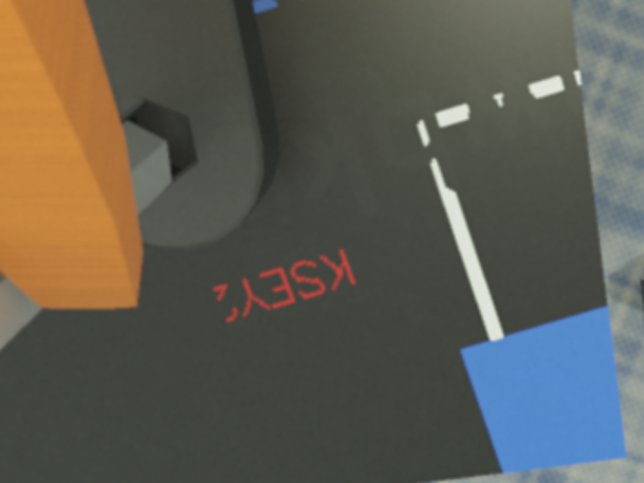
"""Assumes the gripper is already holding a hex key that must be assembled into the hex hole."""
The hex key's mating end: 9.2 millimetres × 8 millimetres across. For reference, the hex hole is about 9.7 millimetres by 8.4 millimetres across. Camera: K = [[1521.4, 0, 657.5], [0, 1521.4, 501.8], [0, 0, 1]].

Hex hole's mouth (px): [153, 144]
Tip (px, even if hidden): [134, 161]
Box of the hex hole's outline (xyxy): [113, 104, 192, 183]
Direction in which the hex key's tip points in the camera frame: [-0.07, -0.41, 0.91]
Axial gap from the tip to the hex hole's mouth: 5.9 mm
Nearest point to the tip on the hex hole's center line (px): [141, 152]
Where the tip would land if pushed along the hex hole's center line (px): [146, 152]
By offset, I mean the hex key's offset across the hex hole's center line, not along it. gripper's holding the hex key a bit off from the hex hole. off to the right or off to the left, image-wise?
to the left
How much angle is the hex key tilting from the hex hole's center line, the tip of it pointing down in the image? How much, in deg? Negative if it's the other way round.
-2
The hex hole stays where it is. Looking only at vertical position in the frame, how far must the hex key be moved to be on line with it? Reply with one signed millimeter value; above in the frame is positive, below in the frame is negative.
+0.9 mm
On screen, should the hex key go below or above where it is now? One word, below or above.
above
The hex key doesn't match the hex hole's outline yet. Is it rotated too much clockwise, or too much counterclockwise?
It's rotated too much clockwise.
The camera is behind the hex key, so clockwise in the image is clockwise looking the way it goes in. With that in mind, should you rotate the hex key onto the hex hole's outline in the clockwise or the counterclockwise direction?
Rotate it in the counterclockwise direction.
